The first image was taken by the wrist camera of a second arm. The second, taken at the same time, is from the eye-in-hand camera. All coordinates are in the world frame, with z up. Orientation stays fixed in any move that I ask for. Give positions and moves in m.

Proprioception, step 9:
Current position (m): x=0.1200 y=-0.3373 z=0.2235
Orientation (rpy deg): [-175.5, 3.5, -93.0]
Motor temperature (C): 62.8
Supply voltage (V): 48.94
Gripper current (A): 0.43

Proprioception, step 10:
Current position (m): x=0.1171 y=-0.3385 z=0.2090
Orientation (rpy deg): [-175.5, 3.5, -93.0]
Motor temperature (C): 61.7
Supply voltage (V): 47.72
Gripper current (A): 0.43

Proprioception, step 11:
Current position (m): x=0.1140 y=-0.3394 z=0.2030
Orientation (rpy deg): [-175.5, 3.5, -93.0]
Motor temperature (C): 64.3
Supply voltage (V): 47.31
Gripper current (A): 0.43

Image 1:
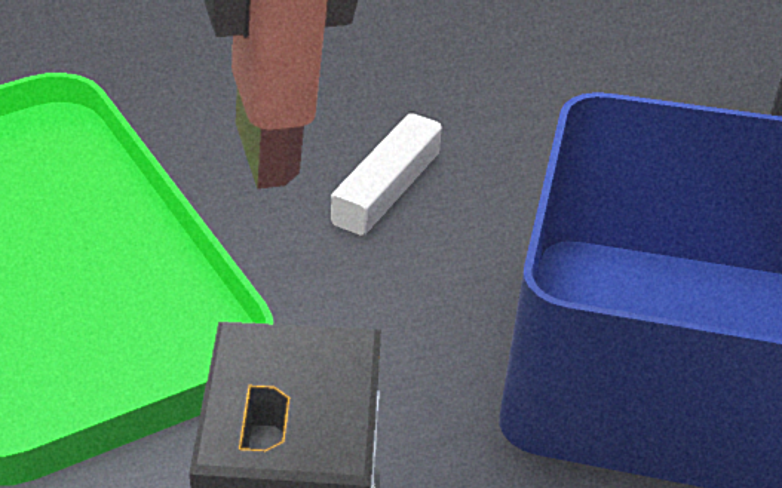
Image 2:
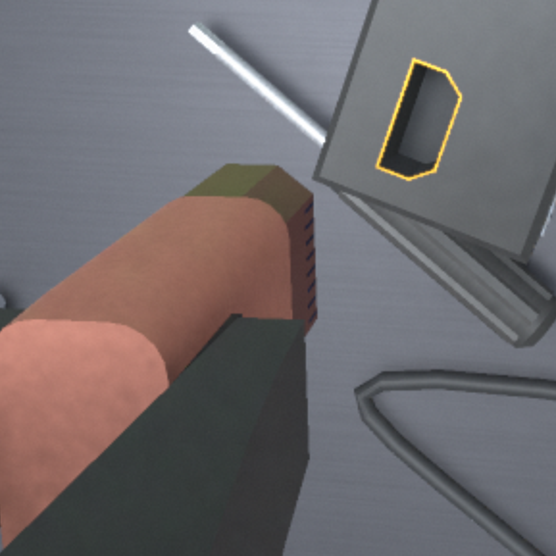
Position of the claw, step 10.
x=0.1171 y=-0.3385 z=0.2090
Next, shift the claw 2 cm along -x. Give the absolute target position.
x=0.0940 y=-0.3394 z=0.2030
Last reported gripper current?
0.43 A
